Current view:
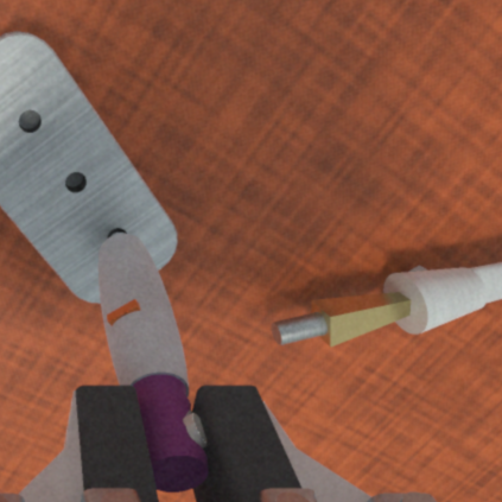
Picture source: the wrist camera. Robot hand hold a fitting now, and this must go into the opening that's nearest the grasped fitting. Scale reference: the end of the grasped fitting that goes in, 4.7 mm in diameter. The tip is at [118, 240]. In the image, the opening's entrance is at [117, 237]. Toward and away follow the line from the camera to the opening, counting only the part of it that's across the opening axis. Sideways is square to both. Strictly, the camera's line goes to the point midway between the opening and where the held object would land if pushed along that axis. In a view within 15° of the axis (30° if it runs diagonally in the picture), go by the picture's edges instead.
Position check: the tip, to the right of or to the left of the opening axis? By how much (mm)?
0 mm
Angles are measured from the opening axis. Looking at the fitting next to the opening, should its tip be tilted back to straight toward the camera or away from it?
Its tip should be tilted back away from the camera.
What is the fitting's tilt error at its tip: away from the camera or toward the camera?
The tip is off by 6° toward the camera.
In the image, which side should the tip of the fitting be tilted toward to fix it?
Left
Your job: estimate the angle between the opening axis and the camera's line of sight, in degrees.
26
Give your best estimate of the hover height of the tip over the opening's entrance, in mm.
2
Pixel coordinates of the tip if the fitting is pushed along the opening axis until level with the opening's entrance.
[117, 237]
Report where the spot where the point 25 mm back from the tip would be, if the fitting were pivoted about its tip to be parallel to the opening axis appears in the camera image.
[147, 290]
